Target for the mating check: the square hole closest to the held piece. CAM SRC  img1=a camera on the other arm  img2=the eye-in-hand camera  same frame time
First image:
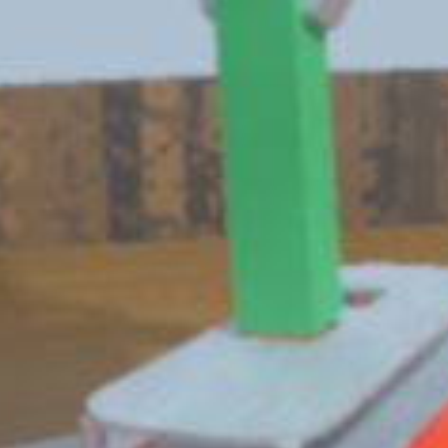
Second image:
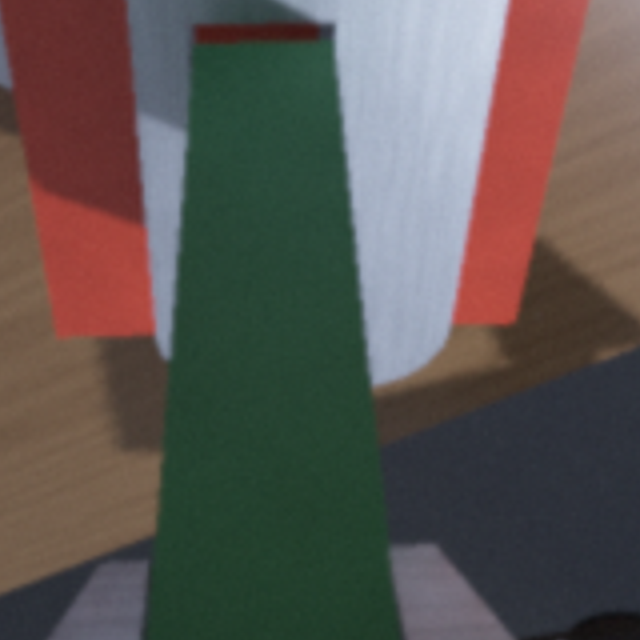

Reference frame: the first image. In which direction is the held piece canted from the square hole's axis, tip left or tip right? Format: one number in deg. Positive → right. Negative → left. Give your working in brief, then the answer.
Tip at (291, 321)
50 mm back along its center line: (277, 124)
If it were straight, that would be at (284, 123)
The difference has a component of 7.5 px left
At about 4.05 px/mm, that's 7.5 / 4.05 = 1.9 mm
Its back end leans asin(1.9 / 50) = 2° that way, so its tip points right
=> 2
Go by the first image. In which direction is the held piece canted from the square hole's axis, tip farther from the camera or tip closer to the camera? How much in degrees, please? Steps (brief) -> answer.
If it were straight, the held piece would be seen about 76° from end-on
It's seen about 75° from end-on
Its back end leans 76 - 75 = 1° closer to the camera, so its tip points farther from the camera
=> farther, 1°
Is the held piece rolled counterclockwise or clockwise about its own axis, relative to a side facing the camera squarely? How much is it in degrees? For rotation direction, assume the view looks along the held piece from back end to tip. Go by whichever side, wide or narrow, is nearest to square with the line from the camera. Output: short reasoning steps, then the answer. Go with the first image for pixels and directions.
Across its tip, its midline runs from (254, 319) to (329, 322)
Square to the camera, that would run from (250, 324) to (331, 318)
So it's rolled about 23° clockwise
=> clockwise, 23°
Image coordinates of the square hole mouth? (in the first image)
(291, 328)
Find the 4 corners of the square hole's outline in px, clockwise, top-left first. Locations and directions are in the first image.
(233, 336), (269, 315), (346, 321), (314, 343)
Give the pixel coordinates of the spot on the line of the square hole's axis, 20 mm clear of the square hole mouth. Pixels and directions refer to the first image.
(288, 251)
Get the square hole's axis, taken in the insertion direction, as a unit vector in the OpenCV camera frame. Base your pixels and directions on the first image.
[0.01, 0.99, 0.14]
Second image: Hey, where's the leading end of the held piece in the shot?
(265, 96)
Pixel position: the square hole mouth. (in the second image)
(261, 81)
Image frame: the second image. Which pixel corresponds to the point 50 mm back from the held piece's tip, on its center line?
(270, 384)
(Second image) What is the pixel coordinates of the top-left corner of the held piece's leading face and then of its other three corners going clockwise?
(193, 44), (334, 40), (332, 144), (201, 147)
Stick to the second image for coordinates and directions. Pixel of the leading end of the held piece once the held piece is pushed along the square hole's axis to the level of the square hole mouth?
(265, 87)
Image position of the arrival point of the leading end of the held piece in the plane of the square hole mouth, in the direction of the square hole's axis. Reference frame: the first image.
(291, 330)
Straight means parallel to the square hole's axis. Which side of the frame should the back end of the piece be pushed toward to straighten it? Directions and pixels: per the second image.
Right
